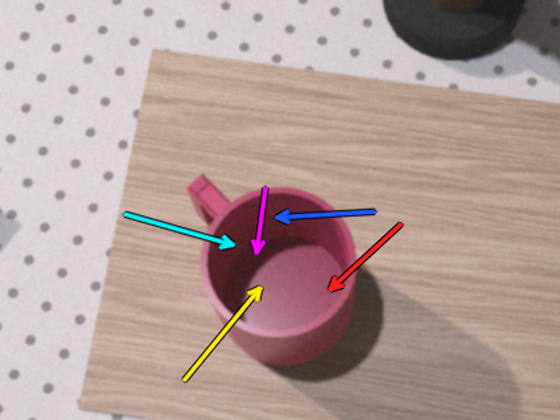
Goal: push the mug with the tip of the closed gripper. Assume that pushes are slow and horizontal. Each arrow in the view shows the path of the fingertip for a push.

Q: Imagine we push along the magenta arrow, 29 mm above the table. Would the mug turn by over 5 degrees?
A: Yes
